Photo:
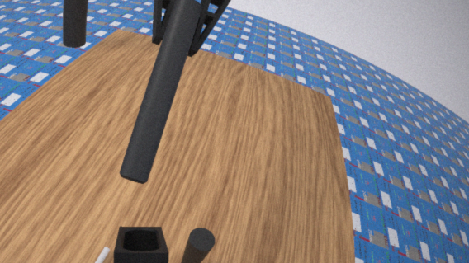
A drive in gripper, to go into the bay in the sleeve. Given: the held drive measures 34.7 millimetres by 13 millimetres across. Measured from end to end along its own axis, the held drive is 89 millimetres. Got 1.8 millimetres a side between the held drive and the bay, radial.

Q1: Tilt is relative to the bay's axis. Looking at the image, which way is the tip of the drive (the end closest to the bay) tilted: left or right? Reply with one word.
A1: left

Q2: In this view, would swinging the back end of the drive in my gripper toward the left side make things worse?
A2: No

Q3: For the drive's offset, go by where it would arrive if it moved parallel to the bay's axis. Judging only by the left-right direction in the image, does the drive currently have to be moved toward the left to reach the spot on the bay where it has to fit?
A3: No

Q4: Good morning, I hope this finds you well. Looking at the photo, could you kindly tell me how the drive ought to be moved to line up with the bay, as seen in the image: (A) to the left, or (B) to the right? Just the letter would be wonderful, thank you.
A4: B

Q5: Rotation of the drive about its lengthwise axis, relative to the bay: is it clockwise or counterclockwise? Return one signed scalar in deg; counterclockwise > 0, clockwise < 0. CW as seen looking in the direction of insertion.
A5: 0.9

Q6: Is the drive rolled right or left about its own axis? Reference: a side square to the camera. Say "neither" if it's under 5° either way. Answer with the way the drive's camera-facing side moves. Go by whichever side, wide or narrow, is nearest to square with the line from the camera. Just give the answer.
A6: neither

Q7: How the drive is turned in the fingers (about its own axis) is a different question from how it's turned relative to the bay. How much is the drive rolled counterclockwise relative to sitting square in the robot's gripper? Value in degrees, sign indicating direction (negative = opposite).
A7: -6.5

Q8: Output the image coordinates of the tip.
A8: (132, 177)

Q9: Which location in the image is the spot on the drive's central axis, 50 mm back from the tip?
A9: (163, 79)

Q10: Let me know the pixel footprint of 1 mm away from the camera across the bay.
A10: 0.6

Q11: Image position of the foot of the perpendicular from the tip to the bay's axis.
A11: (141, 177)

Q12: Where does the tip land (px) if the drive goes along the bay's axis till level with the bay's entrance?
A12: (131, 238)
